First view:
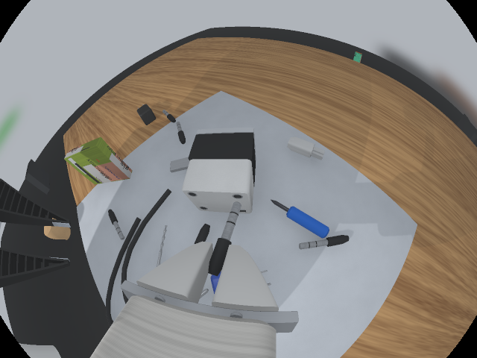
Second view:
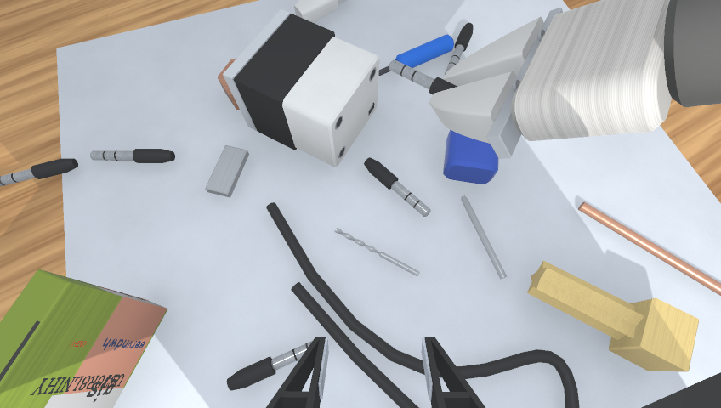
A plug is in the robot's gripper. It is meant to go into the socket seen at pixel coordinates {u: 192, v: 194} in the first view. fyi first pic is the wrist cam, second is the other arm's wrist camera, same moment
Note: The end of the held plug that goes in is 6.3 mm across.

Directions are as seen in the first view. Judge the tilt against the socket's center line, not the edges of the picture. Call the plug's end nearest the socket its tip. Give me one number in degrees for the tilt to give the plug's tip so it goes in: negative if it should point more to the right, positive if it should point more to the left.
+12°
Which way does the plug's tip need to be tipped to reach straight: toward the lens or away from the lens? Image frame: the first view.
Toward the lens, by 5°.
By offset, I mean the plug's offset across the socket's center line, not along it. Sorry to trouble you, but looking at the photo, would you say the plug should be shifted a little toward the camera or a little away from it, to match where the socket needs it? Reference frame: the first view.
away
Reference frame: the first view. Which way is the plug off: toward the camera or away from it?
Toward the camera, 24 mm.
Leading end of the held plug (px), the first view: [237, 203]
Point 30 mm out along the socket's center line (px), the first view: [185, 227]
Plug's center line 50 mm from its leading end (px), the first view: [214, 268]
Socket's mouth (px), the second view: [339, 122]
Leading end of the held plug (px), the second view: [391, 64]
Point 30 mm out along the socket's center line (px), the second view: [385, 144]
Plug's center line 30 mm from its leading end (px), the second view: [434, 85]
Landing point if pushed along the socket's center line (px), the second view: [375, 57]
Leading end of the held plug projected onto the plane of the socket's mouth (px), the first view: [239, 190]
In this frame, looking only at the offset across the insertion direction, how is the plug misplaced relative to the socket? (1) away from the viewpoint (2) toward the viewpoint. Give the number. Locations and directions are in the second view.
1
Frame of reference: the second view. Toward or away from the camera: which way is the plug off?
Away from the camera
